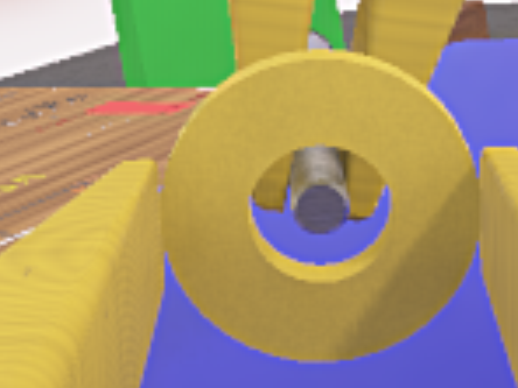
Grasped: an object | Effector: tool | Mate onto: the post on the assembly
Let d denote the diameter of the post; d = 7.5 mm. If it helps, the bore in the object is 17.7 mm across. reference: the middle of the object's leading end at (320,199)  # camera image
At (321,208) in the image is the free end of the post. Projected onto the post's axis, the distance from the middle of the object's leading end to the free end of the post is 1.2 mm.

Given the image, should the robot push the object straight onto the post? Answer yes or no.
No. Tilt the object's back end 3° to the right, pivoting on its leading end. Then slide it straight on.
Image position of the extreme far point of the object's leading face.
(343,340)
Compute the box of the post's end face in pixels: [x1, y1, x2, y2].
[296, 185, 345, 232]
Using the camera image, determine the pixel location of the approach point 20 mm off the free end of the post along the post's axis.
(331,273)
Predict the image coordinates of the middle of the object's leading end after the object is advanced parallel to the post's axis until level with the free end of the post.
(320,196)
